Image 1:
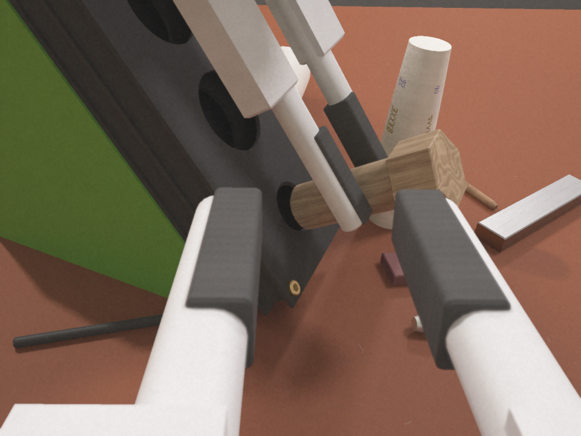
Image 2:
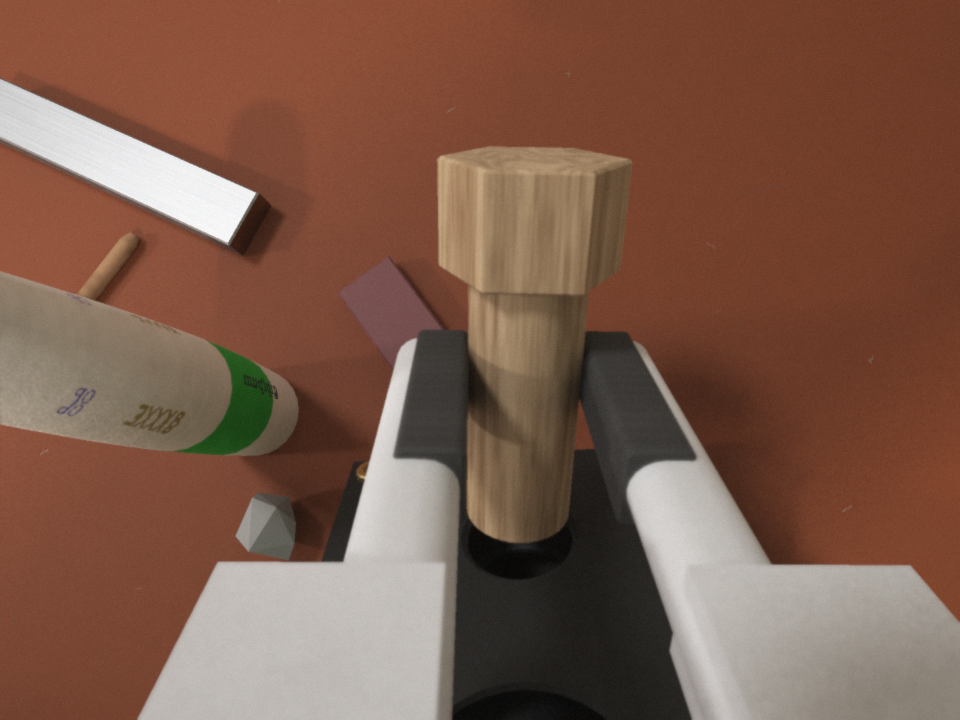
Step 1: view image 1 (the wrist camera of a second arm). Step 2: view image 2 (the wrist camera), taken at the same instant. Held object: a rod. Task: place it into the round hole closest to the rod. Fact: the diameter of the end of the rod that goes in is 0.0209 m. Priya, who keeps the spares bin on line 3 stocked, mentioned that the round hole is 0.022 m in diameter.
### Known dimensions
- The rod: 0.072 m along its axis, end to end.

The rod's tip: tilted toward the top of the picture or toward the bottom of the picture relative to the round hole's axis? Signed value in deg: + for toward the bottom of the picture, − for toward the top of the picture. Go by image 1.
-6.1
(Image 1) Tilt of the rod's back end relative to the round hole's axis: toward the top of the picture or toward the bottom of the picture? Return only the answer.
Down
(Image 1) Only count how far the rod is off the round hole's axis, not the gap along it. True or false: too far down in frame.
True
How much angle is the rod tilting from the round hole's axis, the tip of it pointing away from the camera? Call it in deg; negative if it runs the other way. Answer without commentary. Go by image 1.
4.4
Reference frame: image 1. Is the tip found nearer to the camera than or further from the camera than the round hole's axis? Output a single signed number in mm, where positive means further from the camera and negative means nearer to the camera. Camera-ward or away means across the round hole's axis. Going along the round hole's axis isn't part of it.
1
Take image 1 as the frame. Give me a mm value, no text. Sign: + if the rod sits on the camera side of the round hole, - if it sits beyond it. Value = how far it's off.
-1
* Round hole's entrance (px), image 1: (294, 206)
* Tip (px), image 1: (302, 207)
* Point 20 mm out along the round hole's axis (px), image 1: (329, 191)
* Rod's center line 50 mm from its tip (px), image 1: (399, 181)
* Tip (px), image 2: (517, 515)
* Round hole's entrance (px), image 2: (519, 533)
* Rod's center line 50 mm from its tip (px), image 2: (528, 286)
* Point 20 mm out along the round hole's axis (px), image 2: (512, 457)
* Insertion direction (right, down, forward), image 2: [0.10, 0.87, 0.49]
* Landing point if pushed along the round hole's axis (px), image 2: (518, 527)
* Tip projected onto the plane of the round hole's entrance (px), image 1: (296, 209)
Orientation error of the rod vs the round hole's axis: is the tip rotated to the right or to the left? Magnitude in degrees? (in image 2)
Left, 6.3°
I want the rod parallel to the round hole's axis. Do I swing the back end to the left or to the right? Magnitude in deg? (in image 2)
Left, 6.3°
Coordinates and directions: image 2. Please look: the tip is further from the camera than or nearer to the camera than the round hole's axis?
Further
